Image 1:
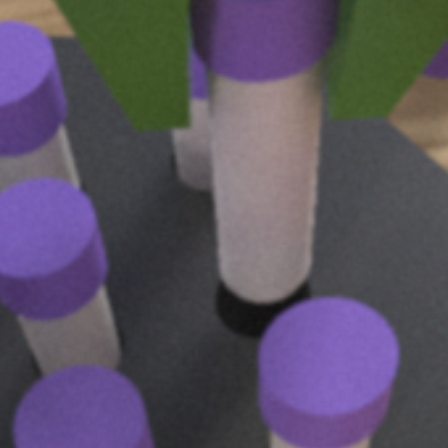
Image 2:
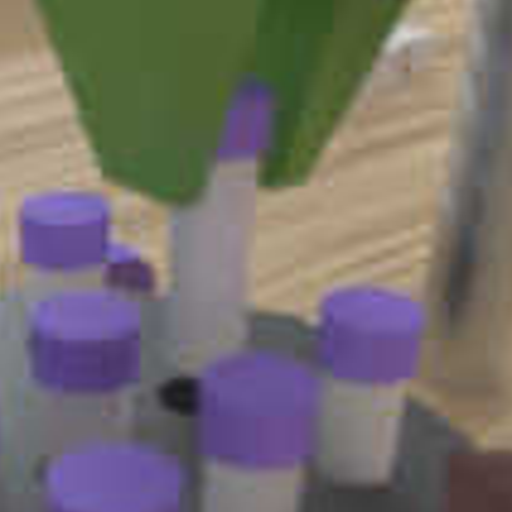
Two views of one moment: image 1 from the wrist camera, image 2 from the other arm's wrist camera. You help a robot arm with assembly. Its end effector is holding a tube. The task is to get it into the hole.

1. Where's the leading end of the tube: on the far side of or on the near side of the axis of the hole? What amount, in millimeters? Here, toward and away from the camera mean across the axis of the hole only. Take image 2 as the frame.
Far side, 0.3 mm
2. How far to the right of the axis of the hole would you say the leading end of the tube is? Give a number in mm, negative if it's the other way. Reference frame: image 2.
0.2
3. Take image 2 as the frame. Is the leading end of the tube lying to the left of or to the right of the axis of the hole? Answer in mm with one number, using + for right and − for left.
0.2
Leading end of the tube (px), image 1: (265, 268)
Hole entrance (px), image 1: (262, 297)
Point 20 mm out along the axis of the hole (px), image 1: (260, 171)
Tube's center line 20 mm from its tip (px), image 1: (264, 129)
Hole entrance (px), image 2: (200, 395)
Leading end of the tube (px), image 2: (203, 360)
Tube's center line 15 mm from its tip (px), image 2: (210, 258)
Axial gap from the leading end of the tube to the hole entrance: 5.2 mm
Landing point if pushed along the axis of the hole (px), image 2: (201, 394)
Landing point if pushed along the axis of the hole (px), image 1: (265, 297)
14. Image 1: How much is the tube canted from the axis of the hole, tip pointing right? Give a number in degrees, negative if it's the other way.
0
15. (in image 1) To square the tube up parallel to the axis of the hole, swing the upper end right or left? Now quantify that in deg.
0 deg
